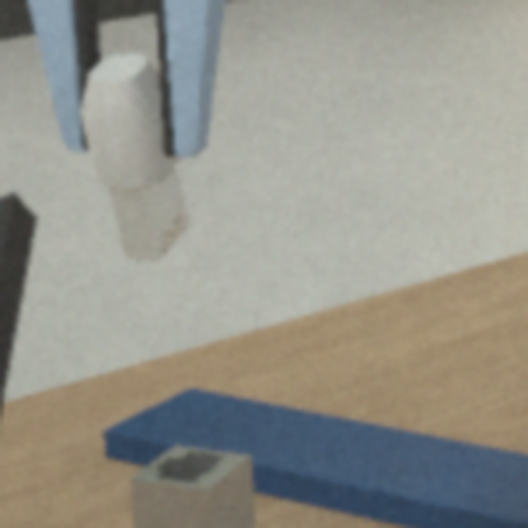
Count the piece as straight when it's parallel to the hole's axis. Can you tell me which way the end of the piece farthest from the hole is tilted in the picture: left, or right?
Left

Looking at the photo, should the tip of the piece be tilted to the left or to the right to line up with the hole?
To the left.

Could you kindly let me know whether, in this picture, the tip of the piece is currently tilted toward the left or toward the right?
The tip is tilted toward the right.

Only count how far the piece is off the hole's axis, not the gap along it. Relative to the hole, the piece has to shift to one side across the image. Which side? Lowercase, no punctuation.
right

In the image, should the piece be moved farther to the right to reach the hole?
Yes

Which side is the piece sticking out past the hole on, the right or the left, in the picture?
left

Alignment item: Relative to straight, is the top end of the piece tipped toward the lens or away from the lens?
The top end is tipped 17° toward the lens.

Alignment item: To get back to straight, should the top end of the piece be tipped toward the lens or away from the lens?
The top end should be tipped 17° away from the lens.
